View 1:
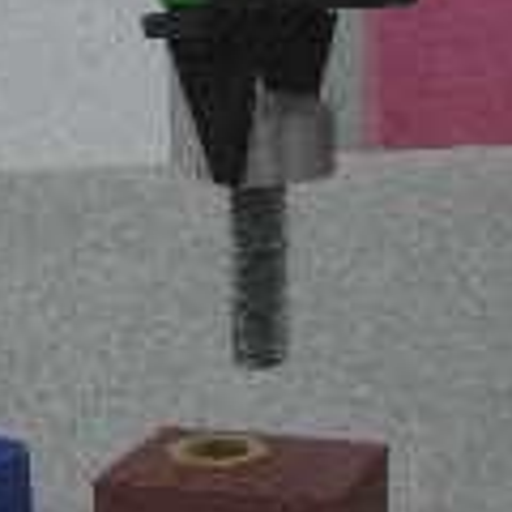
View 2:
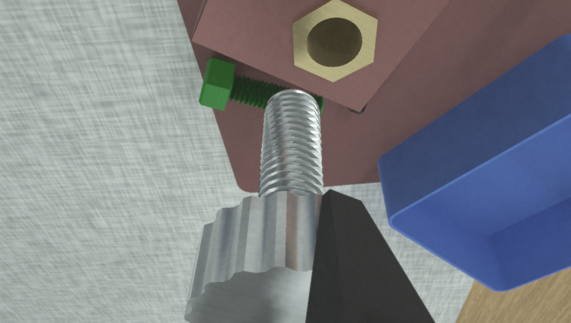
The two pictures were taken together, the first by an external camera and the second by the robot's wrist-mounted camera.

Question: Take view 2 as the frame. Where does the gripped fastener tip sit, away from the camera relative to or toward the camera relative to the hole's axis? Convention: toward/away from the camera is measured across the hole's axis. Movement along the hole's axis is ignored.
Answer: Away

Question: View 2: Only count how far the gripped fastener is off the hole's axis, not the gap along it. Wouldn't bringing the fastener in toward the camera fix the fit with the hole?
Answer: Yes

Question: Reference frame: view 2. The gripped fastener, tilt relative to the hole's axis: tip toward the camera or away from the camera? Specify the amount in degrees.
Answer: Away, 2.1°

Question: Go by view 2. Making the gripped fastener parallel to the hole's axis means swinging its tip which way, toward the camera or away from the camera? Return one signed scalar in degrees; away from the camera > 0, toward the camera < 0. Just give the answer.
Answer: -2.1
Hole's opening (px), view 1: [217, 449]
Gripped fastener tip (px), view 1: [259, 362]
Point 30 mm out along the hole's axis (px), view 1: [214, 357]
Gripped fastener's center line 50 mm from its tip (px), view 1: [257, 207]
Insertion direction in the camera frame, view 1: [0.01, 0.94, 0.35]
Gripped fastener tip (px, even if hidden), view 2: [292, 110]
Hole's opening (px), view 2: [334, 43]
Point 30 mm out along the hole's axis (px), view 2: [340, 91]
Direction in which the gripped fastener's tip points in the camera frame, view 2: [0.02, -0.69, 0.72]
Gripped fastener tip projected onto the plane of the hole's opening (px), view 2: [292, 71]
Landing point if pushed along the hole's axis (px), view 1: [262, 434]

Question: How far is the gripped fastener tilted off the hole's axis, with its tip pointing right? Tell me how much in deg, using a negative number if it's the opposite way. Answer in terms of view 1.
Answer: -0.9

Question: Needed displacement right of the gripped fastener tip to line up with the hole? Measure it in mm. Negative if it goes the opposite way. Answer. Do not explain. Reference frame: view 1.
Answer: -14.2
